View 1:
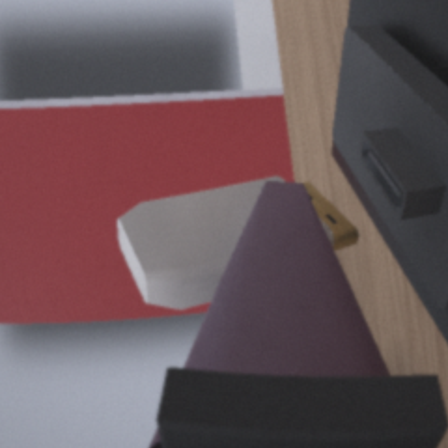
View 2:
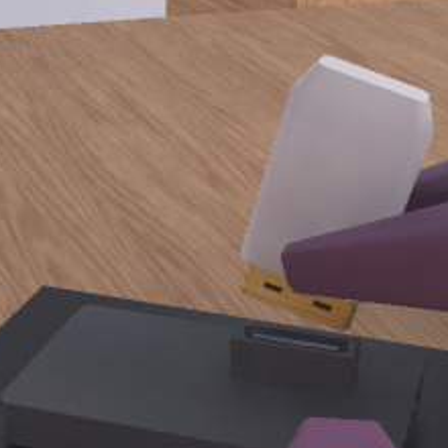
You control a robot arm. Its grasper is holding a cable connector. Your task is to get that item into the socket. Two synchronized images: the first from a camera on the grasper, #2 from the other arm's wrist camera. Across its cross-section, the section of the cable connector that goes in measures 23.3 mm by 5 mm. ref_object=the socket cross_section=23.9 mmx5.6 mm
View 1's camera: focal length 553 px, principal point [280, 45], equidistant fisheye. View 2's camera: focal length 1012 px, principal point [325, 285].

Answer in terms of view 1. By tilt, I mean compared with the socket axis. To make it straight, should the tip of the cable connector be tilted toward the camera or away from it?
The tip should be tilted 13.2° toward the camera.
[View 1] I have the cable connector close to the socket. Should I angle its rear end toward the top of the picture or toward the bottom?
Top
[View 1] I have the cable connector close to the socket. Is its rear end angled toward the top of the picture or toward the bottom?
Bottom
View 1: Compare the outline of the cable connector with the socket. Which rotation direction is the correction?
Clockwise
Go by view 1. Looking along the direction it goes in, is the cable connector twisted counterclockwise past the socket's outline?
Yes.
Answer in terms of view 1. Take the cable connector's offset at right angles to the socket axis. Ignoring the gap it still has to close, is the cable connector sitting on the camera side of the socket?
No
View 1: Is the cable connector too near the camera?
No
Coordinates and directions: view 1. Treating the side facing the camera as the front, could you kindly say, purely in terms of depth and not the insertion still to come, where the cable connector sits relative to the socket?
Behind it
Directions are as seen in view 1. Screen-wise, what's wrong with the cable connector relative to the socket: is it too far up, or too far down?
It's too far down on the screen.
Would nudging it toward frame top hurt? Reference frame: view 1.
No
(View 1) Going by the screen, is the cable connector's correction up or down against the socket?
The correction is up on the screen.
